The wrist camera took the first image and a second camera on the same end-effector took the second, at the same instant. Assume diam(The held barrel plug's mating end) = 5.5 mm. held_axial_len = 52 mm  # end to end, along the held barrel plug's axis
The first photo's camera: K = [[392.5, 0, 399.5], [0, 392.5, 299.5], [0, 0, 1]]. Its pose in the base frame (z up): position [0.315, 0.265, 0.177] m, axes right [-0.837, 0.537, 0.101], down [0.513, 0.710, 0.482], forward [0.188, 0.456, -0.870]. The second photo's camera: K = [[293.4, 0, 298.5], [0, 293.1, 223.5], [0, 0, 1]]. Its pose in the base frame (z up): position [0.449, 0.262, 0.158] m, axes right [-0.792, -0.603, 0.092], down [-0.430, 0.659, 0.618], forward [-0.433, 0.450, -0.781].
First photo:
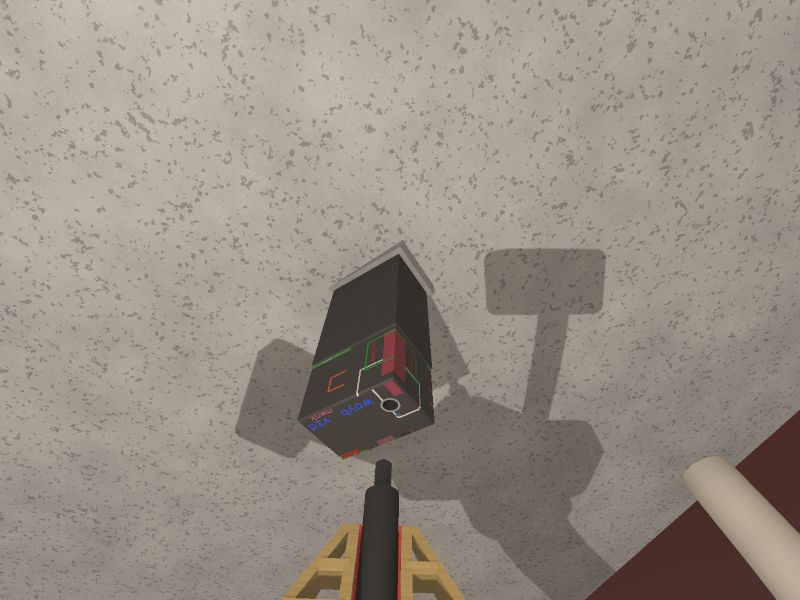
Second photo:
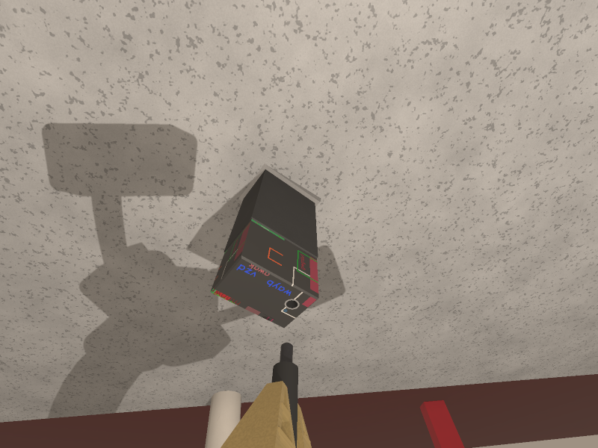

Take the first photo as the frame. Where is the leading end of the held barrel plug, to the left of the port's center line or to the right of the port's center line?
left
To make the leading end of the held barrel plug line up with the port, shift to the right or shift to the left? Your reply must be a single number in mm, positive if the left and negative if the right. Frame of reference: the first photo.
-1.3
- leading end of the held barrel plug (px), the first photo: [383, 462]
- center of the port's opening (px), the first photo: [390, 405]
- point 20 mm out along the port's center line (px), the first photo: [388, 450]
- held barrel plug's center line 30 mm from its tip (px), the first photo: [378, 561]
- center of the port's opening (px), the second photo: [291, 304]
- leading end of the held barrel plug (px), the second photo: [287, 345]
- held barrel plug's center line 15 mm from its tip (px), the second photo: [285, 378]
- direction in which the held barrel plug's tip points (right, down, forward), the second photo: [0.02, -0.56, 0.83]
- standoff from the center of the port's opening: 24.3 mm
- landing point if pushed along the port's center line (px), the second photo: [289, 303]
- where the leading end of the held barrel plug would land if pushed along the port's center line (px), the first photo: [387, 406]
